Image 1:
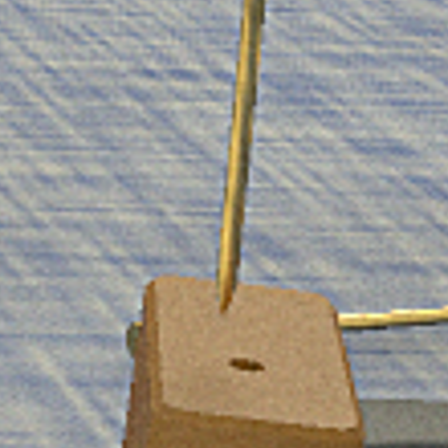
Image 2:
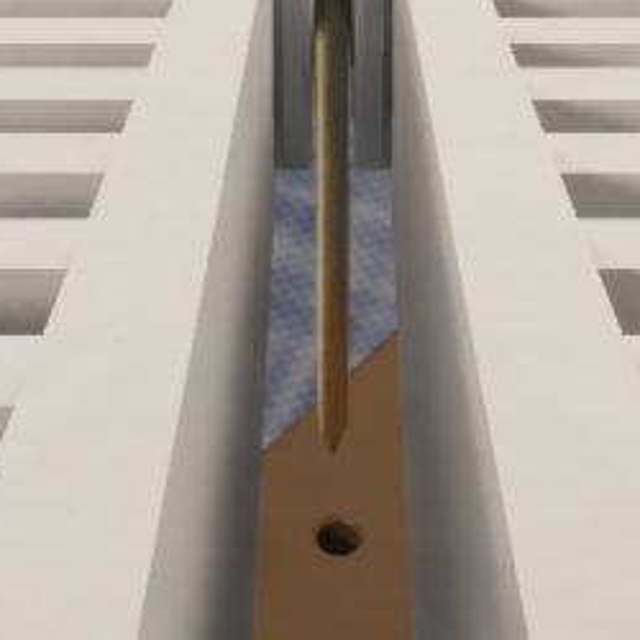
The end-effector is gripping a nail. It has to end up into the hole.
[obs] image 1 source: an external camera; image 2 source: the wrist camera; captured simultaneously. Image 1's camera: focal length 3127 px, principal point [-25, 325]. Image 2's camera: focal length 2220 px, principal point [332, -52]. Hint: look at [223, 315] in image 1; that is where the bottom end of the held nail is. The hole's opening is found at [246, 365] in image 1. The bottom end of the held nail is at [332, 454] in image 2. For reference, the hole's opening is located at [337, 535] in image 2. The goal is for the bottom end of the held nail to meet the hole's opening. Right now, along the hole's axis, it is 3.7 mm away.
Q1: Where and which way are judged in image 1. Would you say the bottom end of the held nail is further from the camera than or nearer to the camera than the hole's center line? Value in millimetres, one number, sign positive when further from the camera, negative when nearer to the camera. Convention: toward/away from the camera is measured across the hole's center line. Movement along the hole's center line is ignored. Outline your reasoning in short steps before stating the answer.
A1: Image 1: tip at [223, 315], hole at [246, 365]
Image 2: tip at [332, 454], hole at [337, 535]
Let g be the gap along the axis, d the offset away from image 1's camera, and s the offset to the right in image 1
s ≈ -2.8 mm
In image 1 it looks 4.3 mm out along the axis: 0.95 g + 0.32 d = 4.3
In image 2 it looks -0.7 mm across the axis (right is positive): 0.63 d + 0.77 s = -0.7
Solving: g = 3.7 mm, d = 2.3 mm
=> 2.3

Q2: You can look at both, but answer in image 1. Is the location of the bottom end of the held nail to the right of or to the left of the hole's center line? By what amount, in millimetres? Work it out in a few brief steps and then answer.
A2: Tip at [223, 315], hole at [246, 365]
Gap along the axis ≈ 3.7 mm
Pushed straight in, it lands at [217, 352]
Its miss has a component of 30.6 px to the left
Scale that way ≈ 10.8 px/mm
Offset = 30.6 / 10.8 = 2.8 mm
=> 2.8 mm left

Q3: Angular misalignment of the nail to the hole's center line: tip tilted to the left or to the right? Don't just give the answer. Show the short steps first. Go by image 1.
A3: Tip at [223, 315]
20 mm back along its center line: [243, 107]
If it were straight, that would be at [254, 107]
The difference has a component of 10.2 px to the left
At about 11.05 px/mm, that's 10.2 / 11.05 = 0.9 mm
Its upper end leans asin(0.9 / 20) = 3° that way, so its tip points to the right
=> Right

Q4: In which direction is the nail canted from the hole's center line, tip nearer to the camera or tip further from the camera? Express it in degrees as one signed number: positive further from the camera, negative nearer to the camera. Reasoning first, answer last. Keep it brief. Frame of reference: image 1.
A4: Tip at [223, 315]
20 mm back along its center line: [243, 107]
If it were straight, that would be at [254, 107]
The difference has a component of 1.2 px nearer to the camera
At about 2.7 px/mm, that's 1.2 / 2.7 = 0.4 mm
Its upper end leans asin(0.4 / 20) = 1° that way, so its tip points further from the camera
=> 1
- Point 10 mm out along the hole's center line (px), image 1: [262, 262]
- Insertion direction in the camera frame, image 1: [-0.11, 0.94, 0.32]
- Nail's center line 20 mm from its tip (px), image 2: [332, 219]
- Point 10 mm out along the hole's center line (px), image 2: [345, 427]
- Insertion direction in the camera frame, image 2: [-0.05, 0.83, 0.55]
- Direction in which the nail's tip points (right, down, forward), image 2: [0.00, 0.84, 0.54]
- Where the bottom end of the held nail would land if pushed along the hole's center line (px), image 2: [330, 493]

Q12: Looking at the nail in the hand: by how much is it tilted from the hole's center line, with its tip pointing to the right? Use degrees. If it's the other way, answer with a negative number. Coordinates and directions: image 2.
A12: 3

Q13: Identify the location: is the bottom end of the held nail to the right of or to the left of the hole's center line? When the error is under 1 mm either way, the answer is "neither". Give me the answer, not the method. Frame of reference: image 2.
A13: neither

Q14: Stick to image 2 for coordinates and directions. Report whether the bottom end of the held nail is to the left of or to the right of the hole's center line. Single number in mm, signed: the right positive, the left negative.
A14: -0.7
